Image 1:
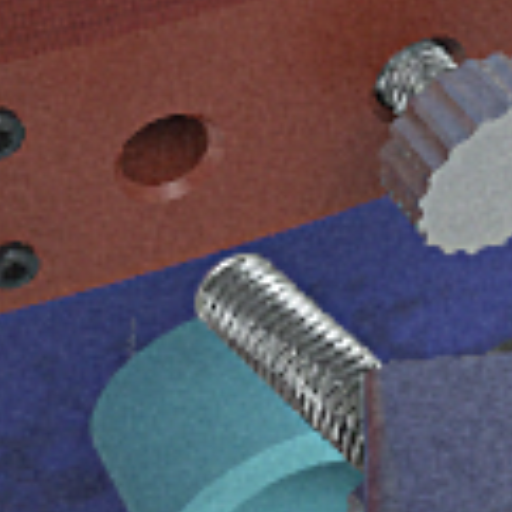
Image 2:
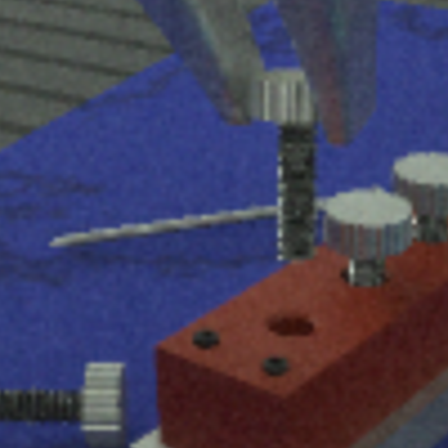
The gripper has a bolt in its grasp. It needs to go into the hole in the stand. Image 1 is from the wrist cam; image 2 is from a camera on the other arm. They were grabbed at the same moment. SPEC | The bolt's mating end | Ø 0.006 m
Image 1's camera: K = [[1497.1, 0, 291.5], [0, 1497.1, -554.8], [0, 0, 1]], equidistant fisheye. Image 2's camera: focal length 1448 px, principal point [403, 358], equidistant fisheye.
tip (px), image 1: [231, 287]
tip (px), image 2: [296, 256]
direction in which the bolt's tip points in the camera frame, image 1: [-0.57, -0.13, 0.81]
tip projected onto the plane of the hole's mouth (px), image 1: [160, 173]
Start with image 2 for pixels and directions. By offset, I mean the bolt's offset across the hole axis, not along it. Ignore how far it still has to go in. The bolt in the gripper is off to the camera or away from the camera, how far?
To the camera, 1.3 mm.
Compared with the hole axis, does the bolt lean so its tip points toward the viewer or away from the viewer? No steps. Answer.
toward
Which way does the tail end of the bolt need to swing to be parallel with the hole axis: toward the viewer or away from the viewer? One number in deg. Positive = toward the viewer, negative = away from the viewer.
11
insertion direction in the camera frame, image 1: [-0.44, -0.27, 0.86]
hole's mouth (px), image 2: [292, 323]
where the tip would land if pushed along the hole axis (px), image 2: [296, 327]
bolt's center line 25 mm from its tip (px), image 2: [297, 90]
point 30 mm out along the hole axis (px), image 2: [294, 141]
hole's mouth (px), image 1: [169, 158]
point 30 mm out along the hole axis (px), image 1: [373, 469]
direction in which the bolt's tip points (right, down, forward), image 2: [-0.02, 0.94, 0.33]
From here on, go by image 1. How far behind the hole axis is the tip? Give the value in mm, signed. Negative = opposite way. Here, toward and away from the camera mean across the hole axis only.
0.9
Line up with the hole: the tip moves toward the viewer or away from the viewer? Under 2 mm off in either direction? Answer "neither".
neither
